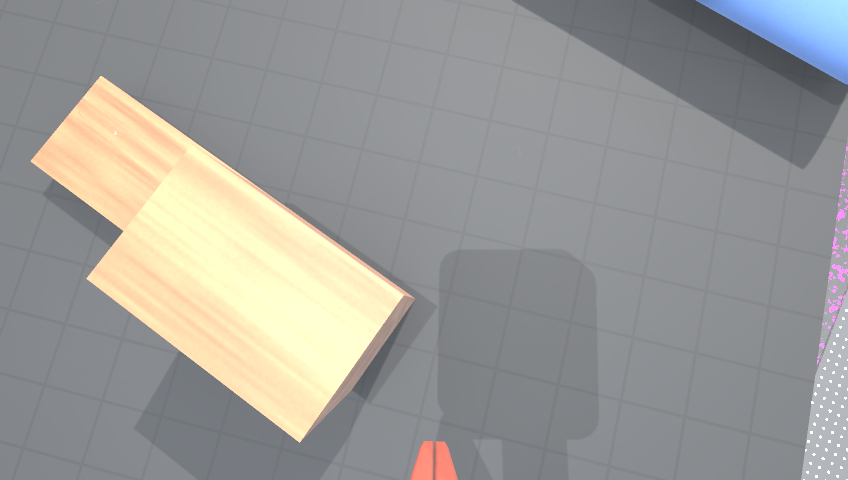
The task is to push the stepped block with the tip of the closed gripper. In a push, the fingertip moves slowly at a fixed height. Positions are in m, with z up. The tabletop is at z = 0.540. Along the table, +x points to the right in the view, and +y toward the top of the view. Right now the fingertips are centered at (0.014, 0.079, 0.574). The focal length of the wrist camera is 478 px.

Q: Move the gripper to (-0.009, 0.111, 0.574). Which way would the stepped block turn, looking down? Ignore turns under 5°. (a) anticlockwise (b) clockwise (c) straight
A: a

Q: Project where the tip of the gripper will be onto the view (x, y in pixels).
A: (323, 284)

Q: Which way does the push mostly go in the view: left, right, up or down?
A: up

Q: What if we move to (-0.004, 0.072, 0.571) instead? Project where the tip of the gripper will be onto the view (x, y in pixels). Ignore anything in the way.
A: (343, 476)

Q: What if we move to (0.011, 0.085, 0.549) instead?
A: (421, 392)

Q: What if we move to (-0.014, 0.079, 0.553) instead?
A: (318, 420)
